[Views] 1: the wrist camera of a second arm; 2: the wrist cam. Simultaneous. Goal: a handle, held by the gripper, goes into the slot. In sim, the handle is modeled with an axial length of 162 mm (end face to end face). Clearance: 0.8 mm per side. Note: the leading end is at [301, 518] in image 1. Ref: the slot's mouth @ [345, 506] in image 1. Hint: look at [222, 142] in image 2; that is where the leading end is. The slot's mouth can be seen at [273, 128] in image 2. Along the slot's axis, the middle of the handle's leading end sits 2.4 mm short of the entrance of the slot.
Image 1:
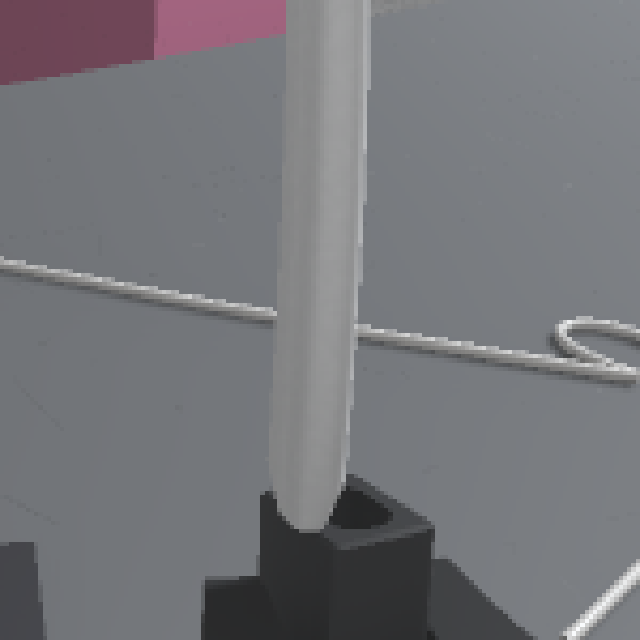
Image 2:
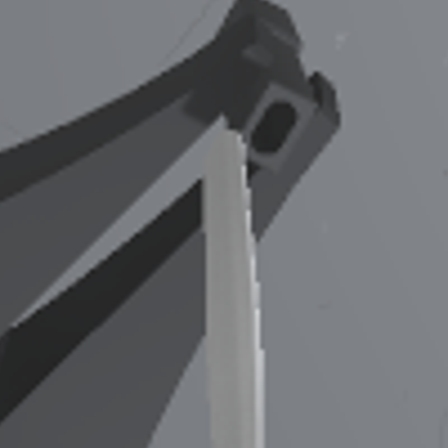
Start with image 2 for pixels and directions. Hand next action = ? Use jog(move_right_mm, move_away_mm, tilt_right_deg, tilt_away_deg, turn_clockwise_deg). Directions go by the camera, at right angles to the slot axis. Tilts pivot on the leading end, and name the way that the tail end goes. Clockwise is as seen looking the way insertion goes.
jog(8.5, 0.4, 2, -4, -2)
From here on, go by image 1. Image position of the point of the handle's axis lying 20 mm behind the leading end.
[318, 262]
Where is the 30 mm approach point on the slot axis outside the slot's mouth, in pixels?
[349, 138]
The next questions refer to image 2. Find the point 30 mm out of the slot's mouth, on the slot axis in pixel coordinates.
[291, 195]
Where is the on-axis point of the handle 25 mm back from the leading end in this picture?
[226, 211]
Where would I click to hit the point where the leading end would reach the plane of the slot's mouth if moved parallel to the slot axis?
[221, 137]
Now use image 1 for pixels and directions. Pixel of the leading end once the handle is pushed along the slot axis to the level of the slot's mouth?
[300, 546]
